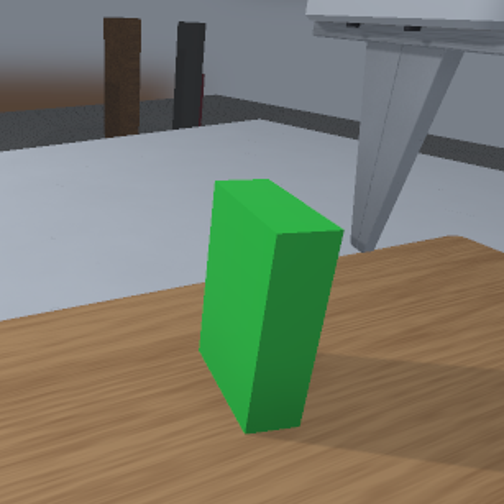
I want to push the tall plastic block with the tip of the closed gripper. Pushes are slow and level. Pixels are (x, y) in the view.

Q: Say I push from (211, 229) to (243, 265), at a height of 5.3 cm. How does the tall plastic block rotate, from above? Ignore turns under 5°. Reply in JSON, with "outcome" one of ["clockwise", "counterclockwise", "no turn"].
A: {"outcome": "no turn"}
